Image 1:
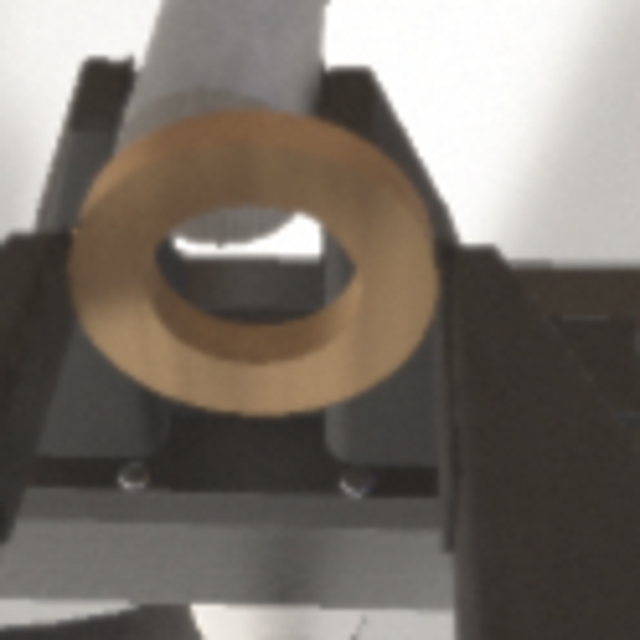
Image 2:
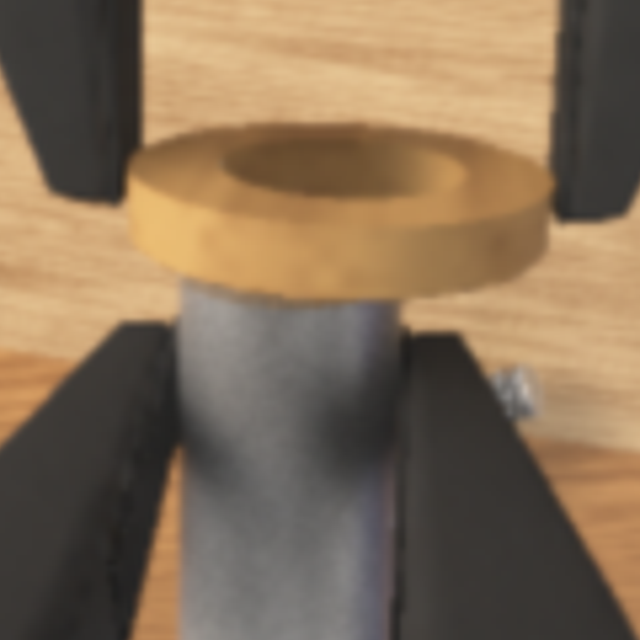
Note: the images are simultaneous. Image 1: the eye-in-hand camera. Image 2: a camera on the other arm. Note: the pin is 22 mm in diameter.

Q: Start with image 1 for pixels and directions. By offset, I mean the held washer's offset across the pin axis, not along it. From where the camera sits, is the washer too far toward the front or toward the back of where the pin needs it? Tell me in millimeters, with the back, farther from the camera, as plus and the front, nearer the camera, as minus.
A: +5 mm
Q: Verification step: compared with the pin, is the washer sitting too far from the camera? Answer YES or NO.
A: YES
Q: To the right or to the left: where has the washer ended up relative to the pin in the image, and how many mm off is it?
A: To the right, 6 mm
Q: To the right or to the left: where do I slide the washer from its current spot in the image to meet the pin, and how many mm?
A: To the left, 6 mm
